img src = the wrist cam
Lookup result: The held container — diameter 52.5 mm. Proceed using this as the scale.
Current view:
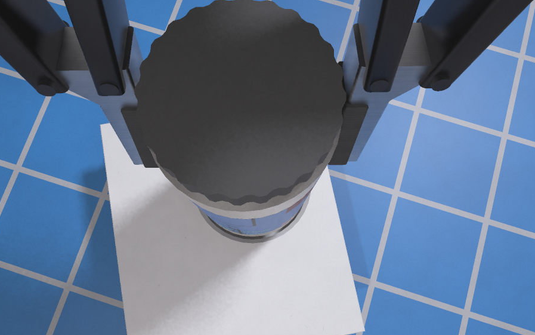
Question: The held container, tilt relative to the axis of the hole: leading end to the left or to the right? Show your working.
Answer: Leading end at x=252, y=182
50 mm back along its center line: x=249, y=159
If it were straight, that would be at x=253, y=157
The difference has a component of 4.7 px to the left
At about 2.62 px/mm, that's 4.7 / 2.62 = 1.8 mm
Its upper end leans asin(1.8 / 50) = 2° that way, so its leading end points to the right
Final answer: right
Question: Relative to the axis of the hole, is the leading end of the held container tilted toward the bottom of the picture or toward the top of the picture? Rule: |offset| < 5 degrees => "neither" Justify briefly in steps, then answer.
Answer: Leading end at x=252, y=182
50 mm back along its center line: x=249, y=159
If it were straight, that would be at x=253, y=157
The difference has a component of 2.2 px toward the bottom of the picture
At about 2.55 px/mm, that's 2.2 / 2.55 = 0.9 mm
Its upper end leans asin(0.9 / 50) = 1° that way, so its leading end points toward the top of the picture
Final answer: neither
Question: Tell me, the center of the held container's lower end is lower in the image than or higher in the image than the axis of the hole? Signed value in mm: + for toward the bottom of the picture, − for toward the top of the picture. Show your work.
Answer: Leading end at x=252, y=182, hole at x=252, y=183
Gap along the axis ≈ 5.4 mm
Pushed straight in, it lands at x=252, y=184
Its miss has a component of 0.9 px toward the bottom of the picture
Scale that way ≈ 1.97 px/mm
Offset = 0.9 / 1.97 = 0.5 mm
Final answer: 0.5
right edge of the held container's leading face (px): x=302, y=182
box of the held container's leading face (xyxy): [202, 134, 301, 232]
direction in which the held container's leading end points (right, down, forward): [0.03, 0.19, 0.98]
